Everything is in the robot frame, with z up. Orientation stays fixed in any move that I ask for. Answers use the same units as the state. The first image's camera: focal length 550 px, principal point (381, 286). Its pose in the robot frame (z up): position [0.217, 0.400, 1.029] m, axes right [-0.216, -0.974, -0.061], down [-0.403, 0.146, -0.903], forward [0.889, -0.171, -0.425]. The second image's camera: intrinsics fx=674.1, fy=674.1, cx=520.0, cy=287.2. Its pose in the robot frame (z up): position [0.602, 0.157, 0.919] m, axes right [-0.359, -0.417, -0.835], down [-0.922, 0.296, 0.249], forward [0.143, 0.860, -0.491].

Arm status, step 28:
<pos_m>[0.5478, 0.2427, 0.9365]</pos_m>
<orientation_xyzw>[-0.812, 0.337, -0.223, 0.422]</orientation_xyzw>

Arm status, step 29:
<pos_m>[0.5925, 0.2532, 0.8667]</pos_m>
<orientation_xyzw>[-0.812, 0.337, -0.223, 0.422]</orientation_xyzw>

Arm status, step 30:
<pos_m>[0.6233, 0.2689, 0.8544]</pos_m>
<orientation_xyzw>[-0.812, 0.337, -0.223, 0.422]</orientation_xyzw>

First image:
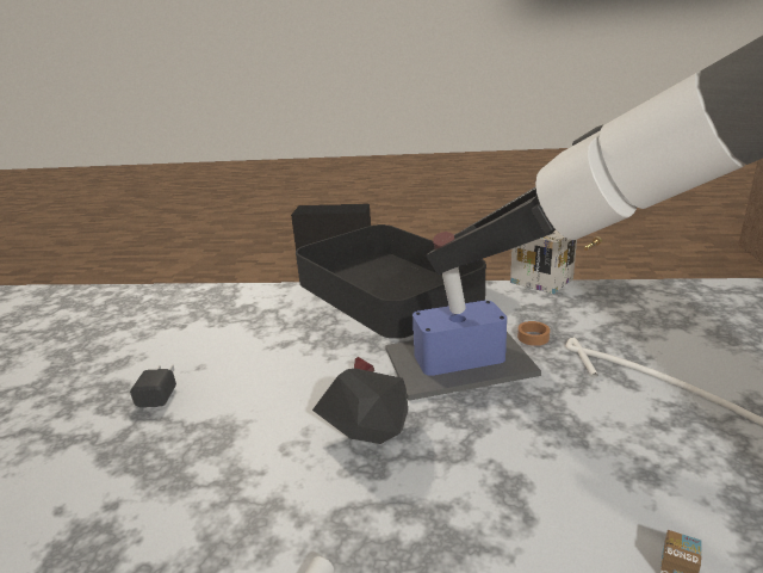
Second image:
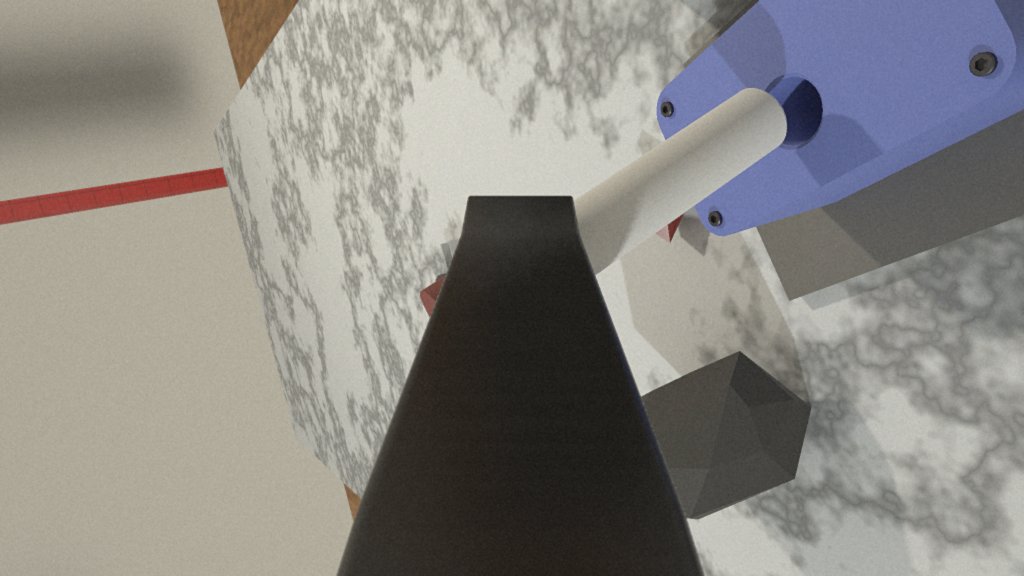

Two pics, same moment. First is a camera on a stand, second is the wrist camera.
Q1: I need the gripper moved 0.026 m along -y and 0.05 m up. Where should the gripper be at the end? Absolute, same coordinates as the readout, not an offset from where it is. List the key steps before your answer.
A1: Now at [0.6233, 0.2689, 0.8544]
Move by [0.0000, -0.0260, 0.0500]
x: 0.6233 + 0.0000 = 0.6233
y: 0.2689 - 0.0260 = 0.2429
z: 0.8544 + 0.0500 = 0.9044
So: [0.6233, 0.2429, 0.9044]
